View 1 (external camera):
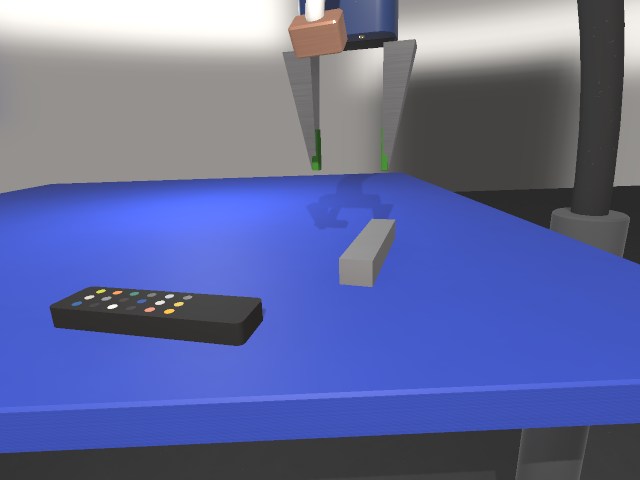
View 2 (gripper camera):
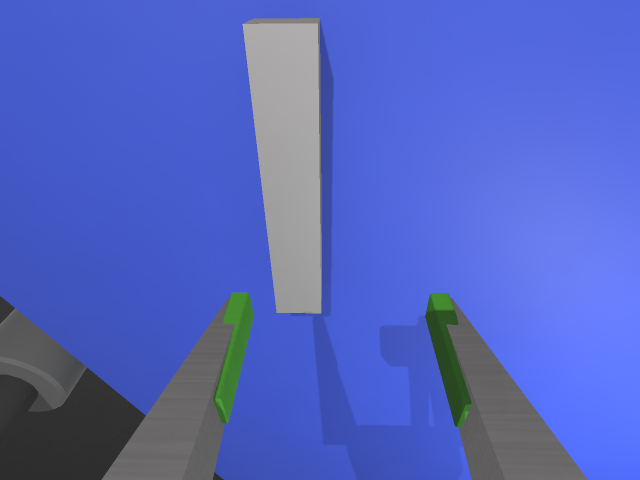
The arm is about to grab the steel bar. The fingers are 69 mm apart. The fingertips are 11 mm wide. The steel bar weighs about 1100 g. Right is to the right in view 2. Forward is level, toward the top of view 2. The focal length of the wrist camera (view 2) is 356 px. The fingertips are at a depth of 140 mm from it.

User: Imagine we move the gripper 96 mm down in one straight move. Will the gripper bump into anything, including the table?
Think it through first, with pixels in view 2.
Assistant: Path of the gripper's tip: [338, 304] to [336, 189]
Height above the table: 98 mm to 2 mm
After 74 mm, a finger hits the steel bar at [273, 198].
Answer: Yes

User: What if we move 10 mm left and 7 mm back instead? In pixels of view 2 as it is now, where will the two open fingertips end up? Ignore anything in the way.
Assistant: [230, 316] and [399, 316]

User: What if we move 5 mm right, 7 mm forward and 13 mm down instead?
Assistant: [267, 268] and [435, 268]

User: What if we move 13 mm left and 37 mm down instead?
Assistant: [239, 247] and [382, 247]

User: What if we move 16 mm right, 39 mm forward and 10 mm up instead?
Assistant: [282, 242] and [510, 241]

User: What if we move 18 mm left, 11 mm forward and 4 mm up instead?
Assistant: [198, 290] and [384, 291]

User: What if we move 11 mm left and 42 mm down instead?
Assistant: [244, 241] and [385, 240]

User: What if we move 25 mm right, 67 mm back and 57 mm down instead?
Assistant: [318, 314] and [428, 314]

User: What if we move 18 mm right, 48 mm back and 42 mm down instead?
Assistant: [306, 310] and [428, 310]
